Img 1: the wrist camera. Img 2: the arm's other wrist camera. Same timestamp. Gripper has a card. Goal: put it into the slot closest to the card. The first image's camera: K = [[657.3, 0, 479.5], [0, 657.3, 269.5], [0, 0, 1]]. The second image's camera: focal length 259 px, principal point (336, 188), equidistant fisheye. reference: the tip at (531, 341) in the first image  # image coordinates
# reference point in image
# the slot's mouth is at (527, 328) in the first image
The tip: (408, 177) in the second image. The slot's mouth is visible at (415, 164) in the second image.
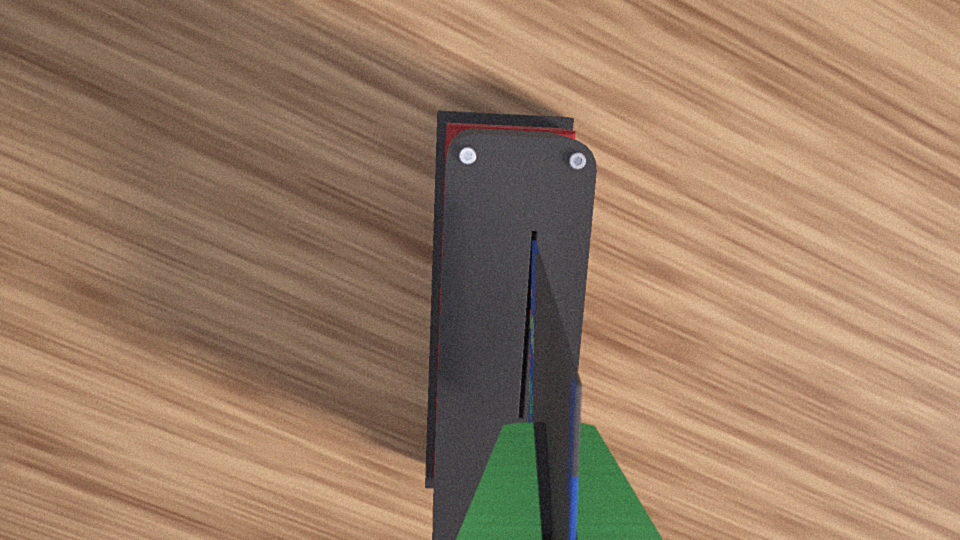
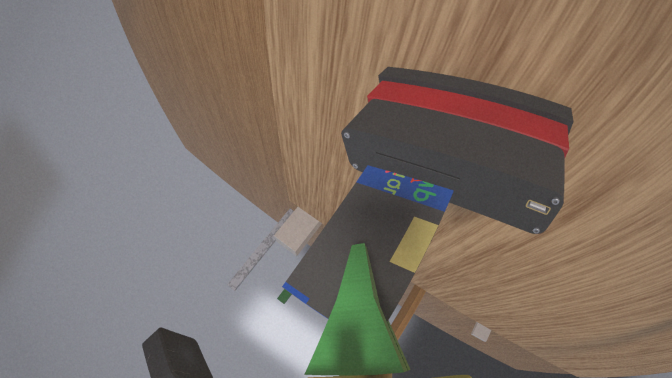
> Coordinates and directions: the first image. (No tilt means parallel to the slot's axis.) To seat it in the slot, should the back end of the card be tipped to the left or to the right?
right

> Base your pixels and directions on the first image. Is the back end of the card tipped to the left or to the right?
left

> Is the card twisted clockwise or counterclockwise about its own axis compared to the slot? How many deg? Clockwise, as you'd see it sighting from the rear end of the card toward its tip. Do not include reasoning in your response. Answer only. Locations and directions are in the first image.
3° counterclockwise

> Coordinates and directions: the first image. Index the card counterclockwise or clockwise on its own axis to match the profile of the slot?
Clockwise

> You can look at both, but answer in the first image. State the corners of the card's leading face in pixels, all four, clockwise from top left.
(532, 245), (535, 245), (531, 430), (528, 430)

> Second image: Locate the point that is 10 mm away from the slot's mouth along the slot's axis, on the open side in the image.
(408, 176)

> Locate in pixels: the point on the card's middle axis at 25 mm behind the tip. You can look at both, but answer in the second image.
(388, 212)

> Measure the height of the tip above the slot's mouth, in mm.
10.4

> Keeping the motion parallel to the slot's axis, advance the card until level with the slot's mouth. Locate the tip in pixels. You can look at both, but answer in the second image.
(415, 164)

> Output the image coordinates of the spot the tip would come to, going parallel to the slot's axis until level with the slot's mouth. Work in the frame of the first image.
(527, 328)
